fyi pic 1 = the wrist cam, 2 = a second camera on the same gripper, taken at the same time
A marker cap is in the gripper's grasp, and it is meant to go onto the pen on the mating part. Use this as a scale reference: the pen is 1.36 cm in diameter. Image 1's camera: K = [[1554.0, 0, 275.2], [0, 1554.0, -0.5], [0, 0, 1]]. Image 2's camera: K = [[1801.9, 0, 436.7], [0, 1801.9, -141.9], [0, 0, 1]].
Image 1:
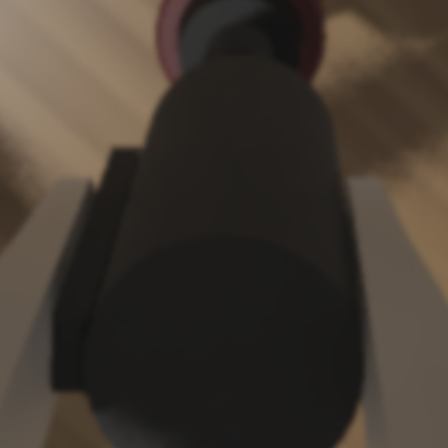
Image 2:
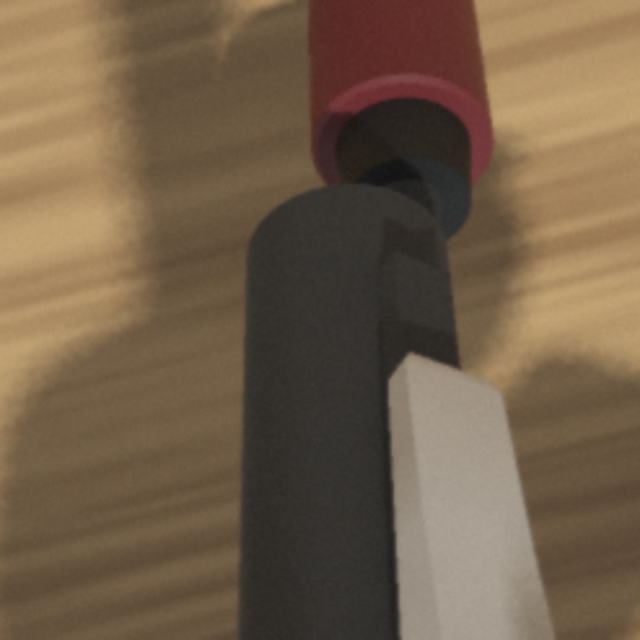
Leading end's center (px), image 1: (241, 145)
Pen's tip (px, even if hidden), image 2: (411, 245)
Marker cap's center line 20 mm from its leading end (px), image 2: (354, 435)
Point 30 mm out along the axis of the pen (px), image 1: (229, 157)
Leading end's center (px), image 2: (347, 256)
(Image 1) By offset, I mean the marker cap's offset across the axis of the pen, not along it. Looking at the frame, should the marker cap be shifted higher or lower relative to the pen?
Higher
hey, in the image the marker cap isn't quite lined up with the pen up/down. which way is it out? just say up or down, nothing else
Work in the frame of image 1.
down
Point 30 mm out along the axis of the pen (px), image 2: (433, 518)
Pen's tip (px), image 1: (237, 67)
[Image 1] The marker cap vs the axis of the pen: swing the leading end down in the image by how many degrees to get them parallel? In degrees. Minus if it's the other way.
0
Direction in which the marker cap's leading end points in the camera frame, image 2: [-0.07, -0.54, 0.84]
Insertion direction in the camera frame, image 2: [-0.07, -0.54, 0.84]
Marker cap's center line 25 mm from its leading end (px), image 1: (234, 234)
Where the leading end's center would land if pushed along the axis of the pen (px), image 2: (346, 224)
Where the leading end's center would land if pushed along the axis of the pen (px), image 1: (242, 134)
